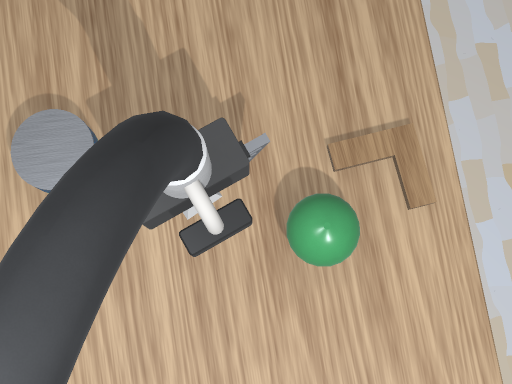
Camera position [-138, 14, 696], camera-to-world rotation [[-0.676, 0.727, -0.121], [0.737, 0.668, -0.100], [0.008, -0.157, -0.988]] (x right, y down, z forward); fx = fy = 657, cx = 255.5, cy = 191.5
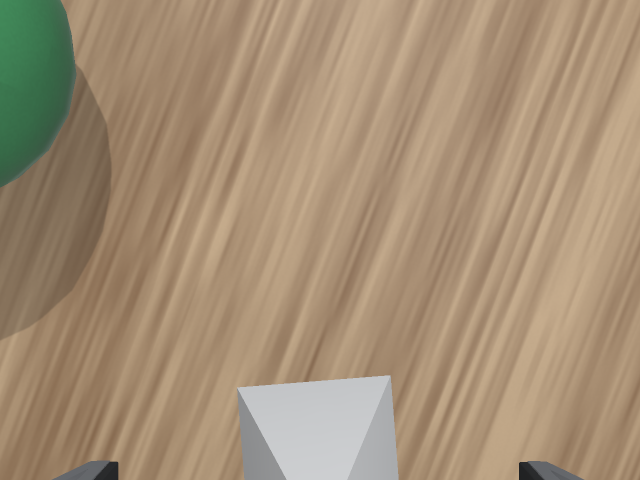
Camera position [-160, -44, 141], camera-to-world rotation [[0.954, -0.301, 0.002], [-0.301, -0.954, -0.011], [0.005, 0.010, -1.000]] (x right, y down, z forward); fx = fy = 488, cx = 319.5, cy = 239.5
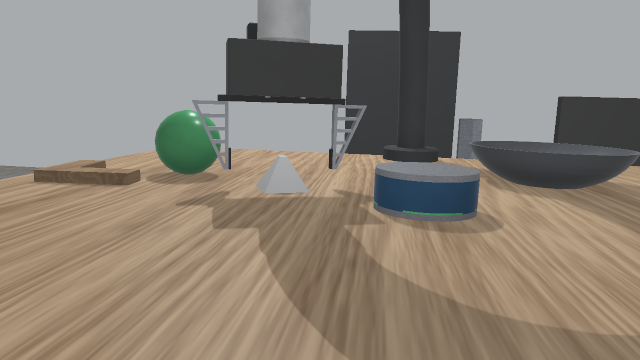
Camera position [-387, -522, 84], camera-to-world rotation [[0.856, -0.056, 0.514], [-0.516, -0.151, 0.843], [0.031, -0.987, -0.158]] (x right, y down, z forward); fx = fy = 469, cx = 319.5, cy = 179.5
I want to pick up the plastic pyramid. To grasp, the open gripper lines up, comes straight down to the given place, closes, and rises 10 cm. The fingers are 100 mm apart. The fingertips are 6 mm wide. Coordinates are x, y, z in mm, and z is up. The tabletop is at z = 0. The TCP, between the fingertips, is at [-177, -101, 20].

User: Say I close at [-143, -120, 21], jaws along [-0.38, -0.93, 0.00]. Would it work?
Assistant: No.
